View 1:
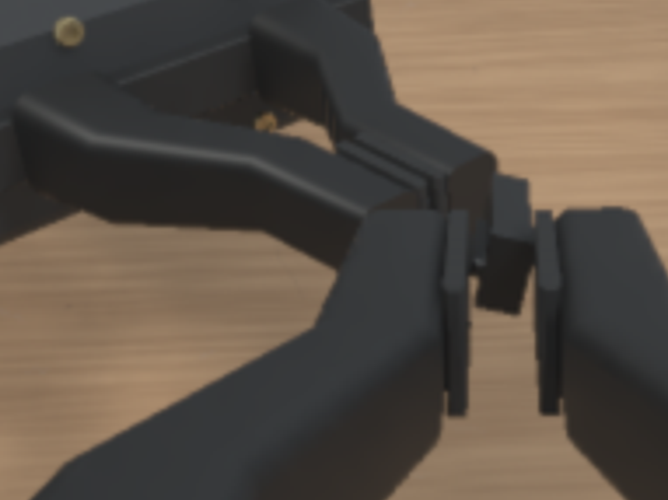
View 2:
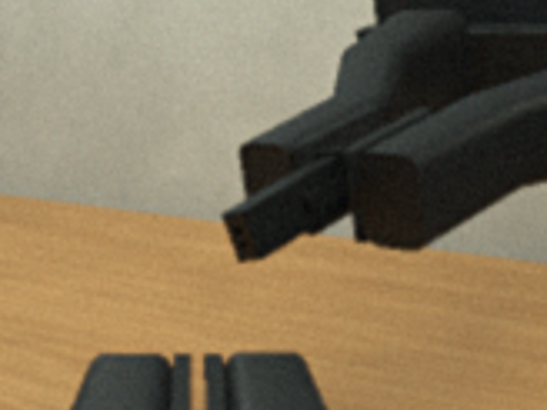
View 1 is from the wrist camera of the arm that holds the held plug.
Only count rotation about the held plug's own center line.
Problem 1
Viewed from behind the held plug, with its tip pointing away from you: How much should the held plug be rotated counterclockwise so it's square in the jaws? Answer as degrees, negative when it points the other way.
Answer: +14
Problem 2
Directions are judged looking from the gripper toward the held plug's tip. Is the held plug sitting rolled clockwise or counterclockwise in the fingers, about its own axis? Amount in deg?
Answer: 14° clockwise
